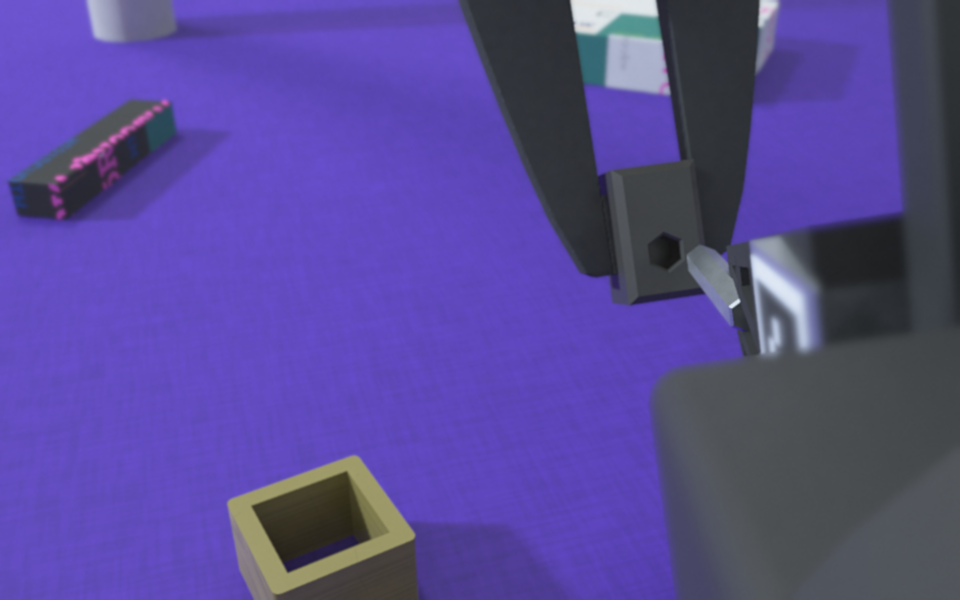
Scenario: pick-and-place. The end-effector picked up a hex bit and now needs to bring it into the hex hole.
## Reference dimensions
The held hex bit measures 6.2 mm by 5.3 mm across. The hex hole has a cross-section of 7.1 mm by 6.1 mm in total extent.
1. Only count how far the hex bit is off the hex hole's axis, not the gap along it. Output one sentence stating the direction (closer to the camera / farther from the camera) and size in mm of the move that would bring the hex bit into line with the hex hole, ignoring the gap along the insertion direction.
Move it 3.3 mm closer to the camera.

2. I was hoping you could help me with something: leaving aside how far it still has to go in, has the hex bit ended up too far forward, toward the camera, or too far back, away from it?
back

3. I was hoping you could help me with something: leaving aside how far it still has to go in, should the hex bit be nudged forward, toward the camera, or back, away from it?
forward

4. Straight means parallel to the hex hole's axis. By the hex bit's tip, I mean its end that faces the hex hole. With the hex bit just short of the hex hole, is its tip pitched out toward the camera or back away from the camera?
Back away from the camera

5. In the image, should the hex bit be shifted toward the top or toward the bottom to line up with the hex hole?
Toward the top

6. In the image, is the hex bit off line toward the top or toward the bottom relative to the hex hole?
Toward the bottom

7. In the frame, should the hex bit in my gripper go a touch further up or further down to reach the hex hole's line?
up

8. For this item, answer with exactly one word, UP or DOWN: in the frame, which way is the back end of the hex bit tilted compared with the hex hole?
DOWN
